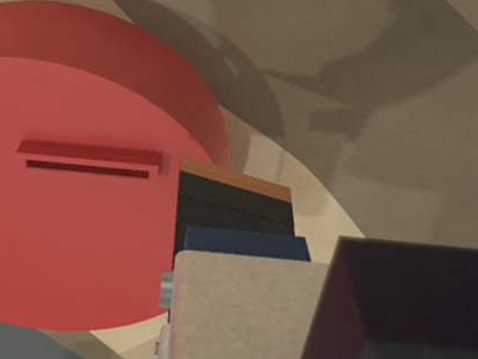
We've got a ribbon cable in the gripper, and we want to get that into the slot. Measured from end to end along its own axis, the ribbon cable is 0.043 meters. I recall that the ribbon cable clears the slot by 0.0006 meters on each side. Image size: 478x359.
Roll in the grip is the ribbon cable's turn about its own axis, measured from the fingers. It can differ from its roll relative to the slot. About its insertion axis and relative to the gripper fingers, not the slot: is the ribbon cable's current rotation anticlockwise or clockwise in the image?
clockwise
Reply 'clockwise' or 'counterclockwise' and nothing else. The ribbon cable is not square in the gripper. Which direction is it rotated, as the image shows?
clockwise
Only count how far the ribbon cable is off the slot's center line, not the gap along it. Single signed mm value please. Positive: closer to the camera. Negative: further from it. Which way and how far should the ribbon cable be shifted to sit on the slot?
-5
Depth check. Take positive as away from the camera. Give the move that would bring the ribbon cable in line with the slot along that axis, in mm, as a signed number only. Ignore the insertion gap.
+5
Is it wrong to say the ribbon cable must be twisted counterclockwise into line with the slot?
No
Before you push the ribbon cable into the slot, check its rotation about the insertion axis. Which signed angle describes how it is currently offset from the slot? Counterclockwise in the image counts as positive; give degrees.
-17°
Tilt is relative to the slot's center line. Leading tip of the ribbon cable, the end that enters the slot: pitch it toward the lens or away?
Away
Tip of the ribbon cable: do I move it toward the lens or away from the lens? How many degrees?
Away from the lens, 7°
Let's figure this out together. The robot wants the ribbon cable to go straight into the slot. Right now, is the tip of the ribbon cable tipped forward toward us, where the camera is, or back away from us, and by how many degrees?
Forward toward us, 7 degrees.
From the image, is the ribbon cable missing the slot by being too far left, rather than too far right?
No
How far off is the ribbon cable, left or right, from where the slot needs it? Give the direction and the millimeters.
32 mm right
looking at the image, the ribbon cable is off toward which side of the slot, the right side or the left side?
the right side
